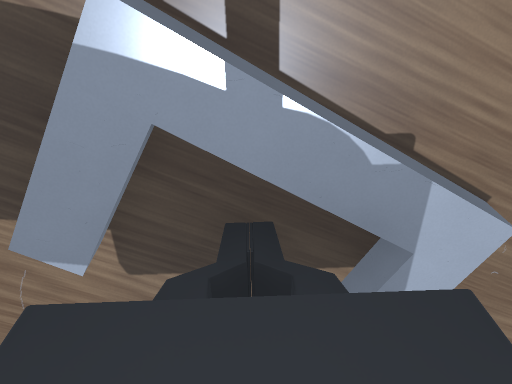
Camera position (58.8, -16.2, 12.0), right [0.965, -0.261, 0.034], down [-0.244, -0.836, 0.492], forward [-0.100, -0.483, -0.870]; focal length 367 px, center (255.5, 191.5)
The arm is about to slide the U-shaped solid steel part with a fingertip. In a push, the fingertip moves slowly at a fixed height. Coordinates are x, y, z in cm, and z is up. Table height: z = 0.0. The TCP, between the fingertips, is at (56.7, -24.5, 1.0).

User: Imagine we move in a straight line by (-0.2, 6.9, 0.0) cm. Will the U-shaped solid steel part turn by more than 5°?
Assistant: Yes

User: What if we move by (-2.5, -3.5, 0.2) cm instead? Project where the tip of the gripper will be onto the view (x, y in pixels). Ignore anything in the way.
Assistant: (216, 326)
